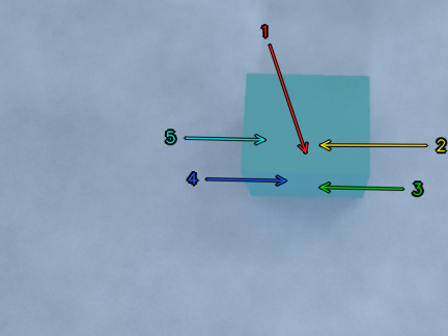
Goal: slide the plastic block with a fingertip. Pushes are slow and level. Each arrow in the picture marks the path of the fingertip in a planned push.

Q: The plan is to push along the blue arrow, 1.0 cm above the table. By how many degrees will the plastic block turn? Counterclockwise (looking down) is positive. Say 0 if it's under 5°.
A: 29
